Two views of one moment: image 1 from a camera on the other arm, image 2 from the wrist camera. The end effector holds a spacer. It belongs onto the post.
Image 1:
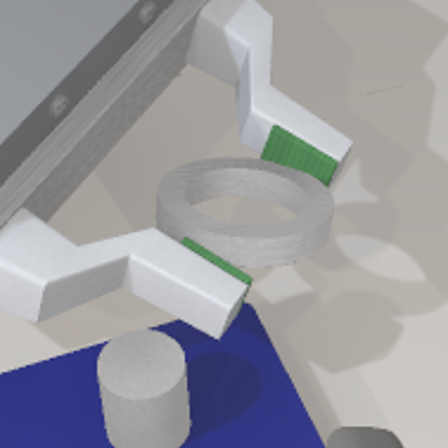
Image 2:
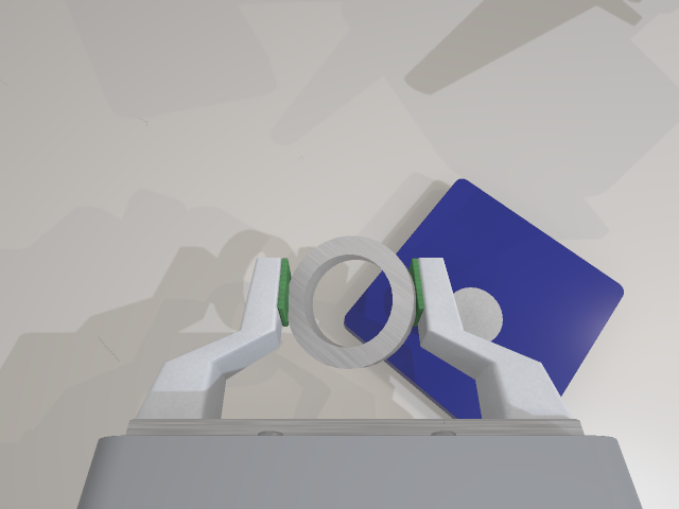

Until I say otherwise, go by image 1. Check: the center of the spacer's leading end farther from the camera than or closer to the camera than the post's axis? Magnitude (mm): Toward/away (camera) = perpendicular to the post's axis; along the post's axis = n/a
31 mm farther

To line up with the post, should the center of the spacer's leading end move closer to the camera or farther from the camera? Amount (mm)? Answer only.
31 mm closer

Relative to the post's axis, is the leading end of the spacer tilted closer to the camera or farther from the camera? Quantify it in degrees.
18° closer

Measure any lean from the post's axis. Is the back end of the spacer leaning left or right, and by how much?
Right, 7°
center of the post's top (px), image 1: (141, 363)
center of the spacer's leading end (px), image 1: (243, 224)
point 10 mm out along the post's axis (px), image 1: (137, 333)
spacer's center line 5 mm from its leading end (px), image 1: (245, 204)
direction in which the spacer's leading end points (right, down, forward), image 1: [-0.06, 0.88, 0.48]
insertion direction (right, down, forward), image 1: [0.05, 0.68, 0.73]
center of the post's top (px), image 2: (473, 315)
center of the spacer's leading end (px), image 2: (353, 302)
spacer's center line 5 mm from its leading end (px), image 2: (348, 300)
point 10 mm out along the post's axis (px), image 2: (484, 310)
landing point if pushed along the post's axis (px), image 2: (352, 307)
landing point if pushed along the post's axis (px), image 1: (244, 247)

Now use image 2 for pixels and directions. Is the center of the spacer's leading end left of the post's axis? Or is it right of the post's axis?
left

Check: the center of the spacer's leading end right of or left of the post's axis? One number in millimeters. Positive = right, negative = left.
-39
